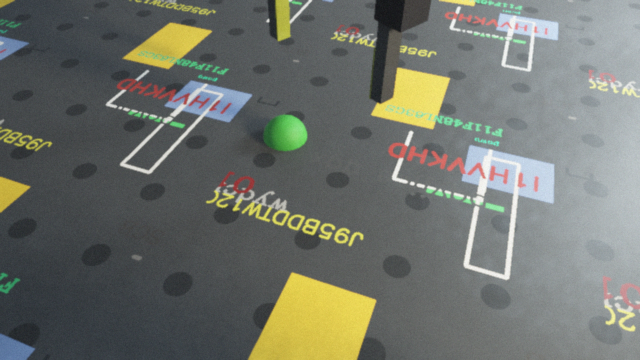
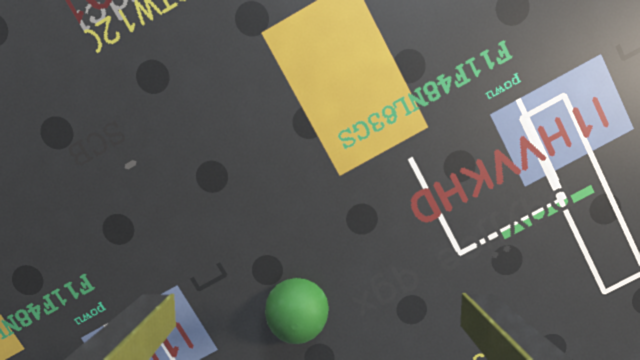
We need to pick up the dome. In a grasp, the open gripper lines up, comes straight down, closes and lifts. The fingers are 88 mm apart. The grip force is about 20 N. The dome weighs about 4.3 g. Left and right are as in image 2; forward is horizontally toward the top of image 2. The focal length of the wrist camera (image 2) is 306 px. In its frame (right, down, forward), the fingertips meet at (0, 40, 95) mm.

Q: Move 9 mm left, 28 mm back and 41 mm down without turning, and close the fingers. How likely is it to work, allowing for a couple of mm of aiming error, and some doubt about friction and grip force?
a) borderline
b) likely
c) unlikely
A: a
